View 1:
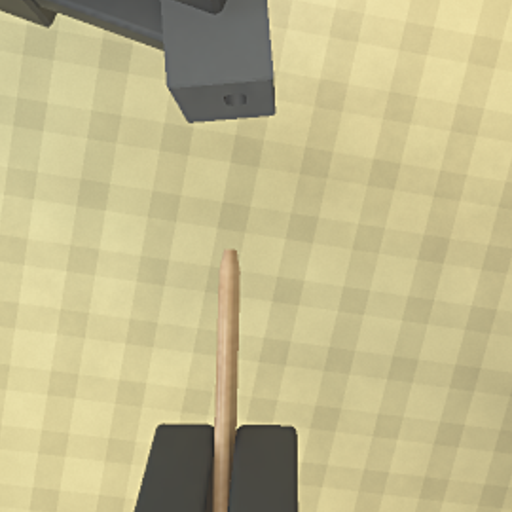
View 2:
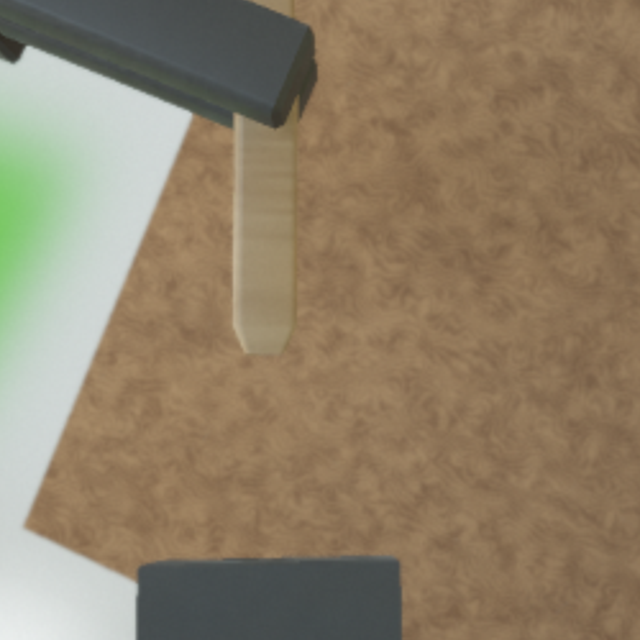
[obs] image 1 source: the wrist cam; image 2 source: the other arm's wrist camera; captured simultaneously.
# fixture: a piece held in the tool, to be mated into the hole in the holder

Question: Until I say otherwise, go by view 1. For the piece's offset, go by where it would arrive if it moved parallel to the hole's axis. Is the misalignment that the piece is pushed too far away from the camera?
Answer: Yes
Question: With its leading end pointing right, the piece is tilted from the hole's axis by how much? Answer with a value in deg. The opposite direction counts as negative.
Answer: +6
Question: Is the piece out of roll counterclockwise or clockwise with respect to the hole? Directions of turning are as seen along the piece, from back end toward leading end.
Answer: Counterclockwise
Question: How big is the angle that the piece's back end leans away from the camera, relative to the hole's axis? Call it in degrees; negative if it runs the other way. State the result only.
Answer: +1
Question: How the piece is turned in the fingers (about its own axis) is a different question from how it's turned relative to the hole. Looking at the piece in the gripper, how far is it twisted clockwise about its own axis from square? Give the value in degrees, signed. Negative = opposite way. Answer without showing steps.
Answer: -7
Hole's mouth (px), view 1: (235, 100)
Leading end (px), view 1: (230, 249)
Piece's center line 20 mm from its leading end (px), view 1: (227, 361)
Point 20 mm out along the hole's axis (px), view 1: (244, 205)
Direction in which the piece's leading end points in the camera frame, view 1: [0.02, -0.99, 0.17]
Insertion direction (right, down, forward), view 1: [-0.09, -0.98, 0.18]
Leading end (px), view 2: (264, 353)
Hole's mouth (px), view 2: (256, 559)
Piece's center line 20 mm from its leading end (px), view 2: (265, 211)
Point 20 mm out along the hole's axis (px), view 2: (257, 412)
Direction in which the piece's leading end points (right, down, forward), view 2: [0.01, 0.99, -0.11]
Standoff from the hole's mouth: 27.7 mm
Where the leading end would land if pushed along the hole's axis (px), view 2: (264, 560)
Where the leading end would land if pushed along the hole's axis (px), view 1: (219, 102)
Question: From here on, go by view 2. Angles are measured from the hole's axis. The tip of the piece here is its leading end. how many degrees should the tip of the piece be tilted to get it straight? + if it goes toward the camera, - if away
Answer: +6°
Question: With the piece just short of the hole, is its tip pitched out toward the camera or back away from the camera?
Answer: Back away from the camera
